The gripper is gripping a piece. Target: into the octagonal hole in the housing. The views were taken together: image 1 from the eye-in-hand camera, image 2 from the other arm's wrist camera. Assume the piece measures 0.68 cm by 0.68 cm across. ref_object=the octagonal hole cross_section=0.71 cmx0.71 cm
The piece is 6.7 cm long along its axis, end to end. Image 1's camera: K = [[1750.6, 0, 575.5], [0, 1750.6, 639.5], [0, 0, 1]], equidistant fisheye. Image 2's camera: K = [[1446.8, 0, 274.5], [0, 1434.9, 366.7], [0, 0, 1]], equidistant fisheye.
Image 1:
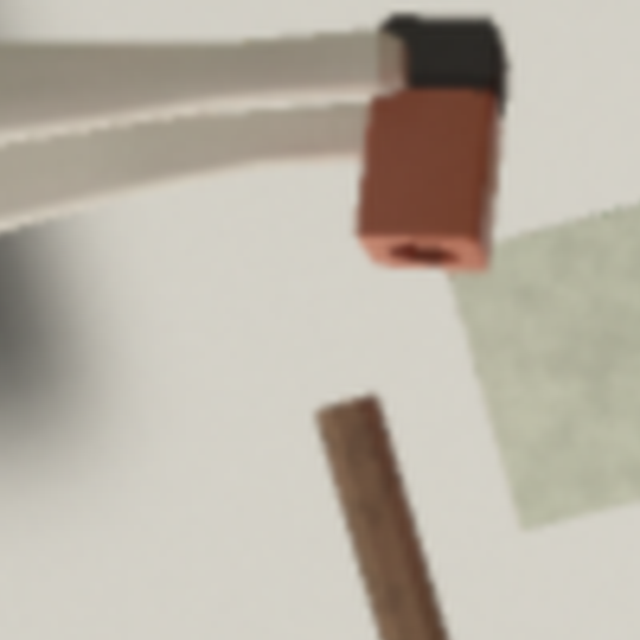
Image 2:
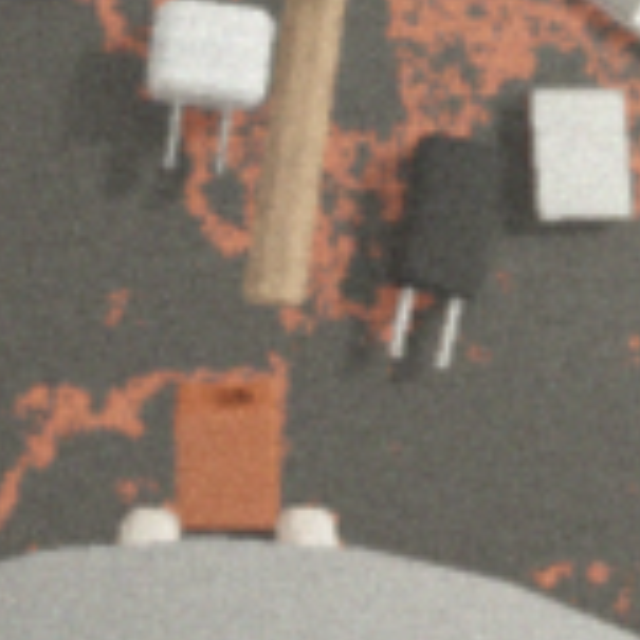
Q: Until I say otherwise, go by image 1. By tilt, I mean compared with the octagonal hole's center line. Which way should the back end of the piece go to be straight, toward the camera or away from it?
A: Toward the camera, by 5°.
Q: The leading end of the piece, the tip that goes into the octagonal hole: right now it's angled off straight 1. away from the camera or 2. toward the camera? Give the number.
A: 2
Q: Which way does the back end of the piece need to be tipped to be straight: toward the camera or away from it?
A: The back end needs to be tipped toward the camera.
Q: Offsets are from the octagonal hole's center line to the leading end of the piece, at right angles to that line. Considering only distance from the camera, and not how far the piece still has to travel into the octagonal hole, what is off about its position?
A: It is too far from the camera
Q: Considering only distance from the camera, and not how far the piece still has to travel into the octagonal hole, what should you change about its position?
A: Move it closer to the camera
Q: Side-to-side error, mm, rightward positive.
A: -6.1 mm
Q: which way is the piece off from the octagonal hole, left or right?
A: left
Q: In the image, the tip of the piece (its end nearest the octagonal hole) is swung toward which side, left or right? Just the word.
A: left
